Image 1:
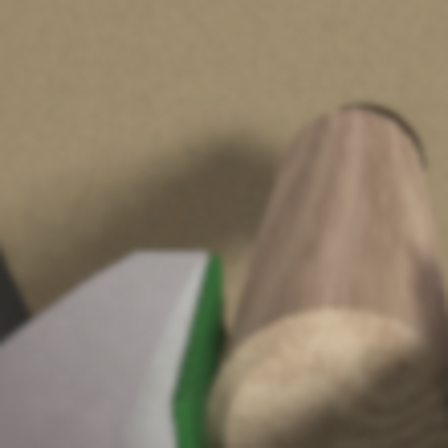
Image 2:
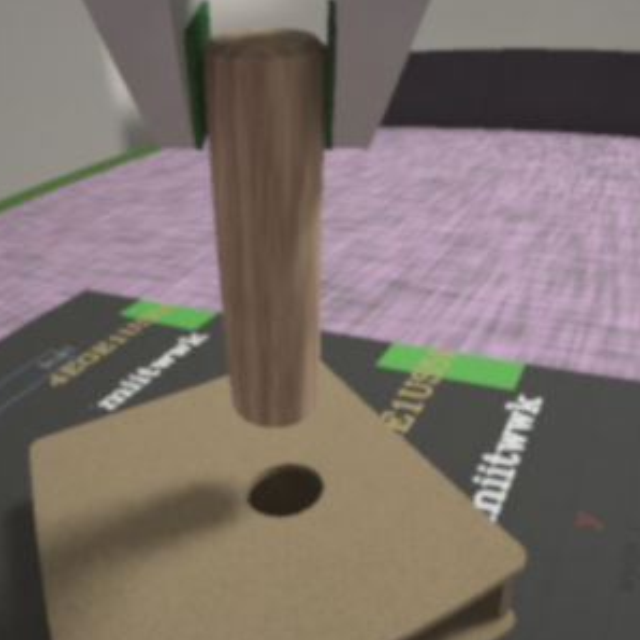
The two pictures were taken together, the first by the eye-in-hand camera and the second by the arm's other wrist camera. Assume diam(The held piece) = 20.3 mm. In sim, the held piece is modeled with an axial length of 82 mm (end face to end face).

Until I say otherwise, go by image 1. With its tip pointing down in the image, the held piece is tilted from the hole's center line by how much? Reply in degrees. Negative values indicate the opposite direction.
-10.7
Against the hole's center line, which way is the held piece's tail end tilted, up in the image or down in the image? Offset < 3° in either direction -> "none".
Down
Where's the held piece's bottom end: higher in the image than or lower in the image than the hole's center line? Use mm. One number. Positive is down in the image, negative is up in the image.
0.1
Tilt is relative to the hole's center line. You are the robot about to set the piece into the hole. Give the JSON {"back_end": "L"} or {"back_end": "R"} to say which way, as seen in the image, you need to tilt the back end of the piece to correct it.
{"back_end": "L"}
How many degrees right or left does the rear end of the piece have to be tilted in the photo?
7.6° left.
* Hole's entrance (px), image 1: (363, 165)
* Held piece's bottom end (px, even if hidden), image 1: (351, 175)
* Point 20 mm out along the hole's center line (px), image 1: (345, 171)
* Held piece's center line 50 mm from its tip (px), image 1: (345, 296)
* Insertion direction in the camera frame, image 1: [0.13, -0.08, 0.99]
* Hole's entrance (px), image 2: (284, 489)
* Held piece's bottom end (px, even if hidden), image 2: (275, 400)
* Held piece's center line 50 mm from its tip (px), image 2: (267, 207)
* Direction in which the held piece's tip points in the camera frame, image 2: [-0.03, 0.81, 0.59]
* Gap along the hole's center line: 28.5 mm
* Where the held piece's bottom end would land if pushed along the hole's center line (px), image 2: (293, 488)
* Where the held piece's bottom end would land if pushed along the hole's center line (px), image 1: (376, 165)
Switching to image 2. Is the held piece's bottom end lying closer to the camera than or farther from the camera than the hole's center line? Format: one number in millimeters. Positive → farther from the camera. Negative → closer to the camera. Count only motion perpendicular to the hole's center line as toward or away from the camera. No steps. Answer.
-0.5
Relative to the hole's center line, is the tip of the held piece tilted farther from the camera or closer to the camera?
Farther
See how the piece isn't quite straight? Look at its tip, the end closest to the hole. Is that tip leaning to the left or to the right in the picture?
Left
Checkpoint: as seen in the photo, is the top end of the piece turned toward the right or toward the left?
right
